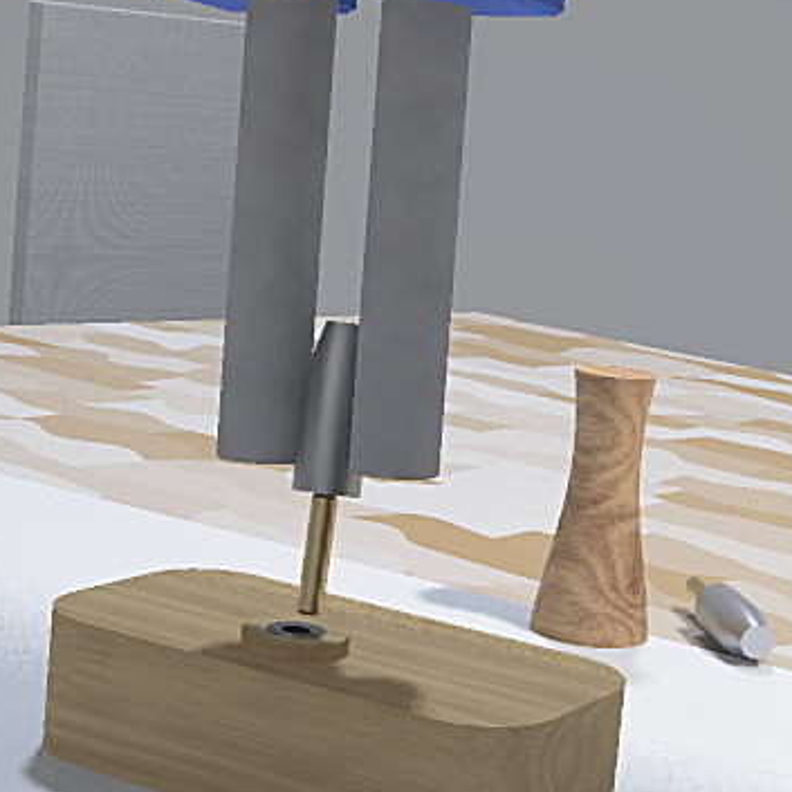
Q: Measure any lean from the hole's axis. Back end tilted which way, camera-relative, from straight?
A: Away from the camera.

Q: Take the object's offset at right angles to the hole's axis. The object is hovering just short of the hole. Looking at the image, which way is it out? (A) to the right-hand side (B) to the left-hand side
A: A

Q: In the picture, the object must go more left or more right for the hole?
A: More left

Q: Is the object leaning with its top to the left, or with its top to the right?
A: Top to the right

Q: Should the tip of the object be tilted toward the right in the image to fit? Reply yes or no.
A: yes
